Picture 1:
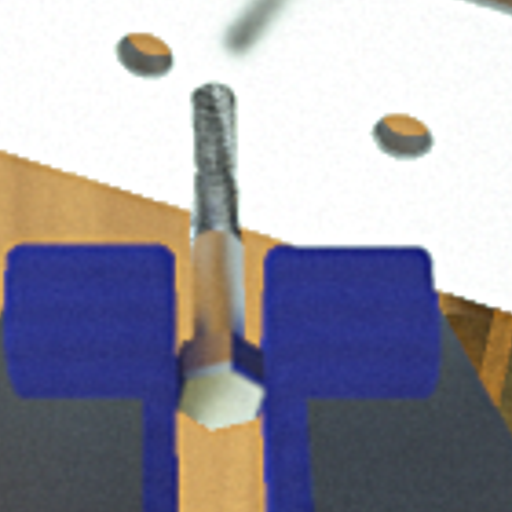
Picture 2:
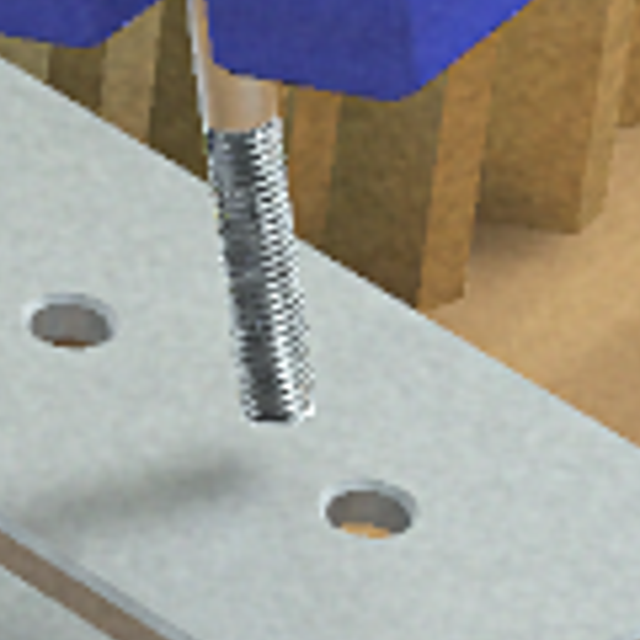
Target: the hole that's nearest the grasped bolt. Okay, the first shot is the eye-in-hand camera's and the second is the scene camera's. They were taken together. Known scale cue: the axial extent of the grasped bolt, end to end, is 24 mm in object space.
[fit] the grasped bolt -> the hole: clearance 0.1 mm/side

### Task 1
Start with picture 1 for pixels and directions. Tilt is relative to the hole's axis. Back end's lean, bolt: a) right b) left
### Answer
a
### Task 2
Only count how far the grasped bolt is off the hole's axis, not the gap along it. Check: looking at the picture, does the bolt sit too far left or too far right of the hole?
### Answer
Too far right
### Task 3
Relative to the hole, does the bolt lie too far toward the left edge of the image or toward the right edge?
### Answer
It lies too far toward the right edge.
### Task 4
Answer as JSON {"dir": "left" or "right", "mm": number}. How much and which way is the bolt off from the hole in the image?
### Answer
{"dir": "right", "mm": 5}
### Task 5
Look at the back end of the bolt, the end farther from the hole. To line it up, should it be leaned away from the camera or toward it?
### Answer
Away
